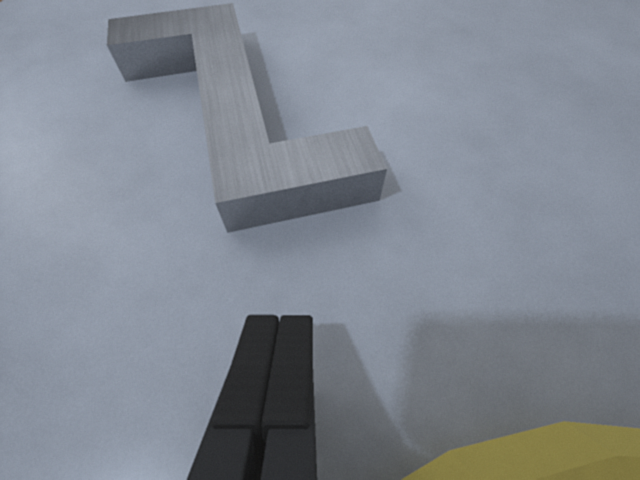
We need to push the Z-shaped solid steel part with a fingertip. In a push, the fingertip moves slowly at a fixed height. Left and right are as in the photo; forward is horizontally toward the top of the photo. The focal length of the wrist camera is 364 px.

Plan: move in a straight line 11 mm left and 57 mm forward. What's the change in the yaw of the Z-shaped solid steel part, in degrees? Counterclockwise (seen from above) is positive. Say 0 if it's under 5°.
0

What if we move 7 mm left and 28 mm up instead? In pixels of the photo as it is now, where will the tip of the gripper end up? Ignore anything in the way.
[233, 305]

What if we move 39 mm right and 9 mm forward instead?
[426, 308]
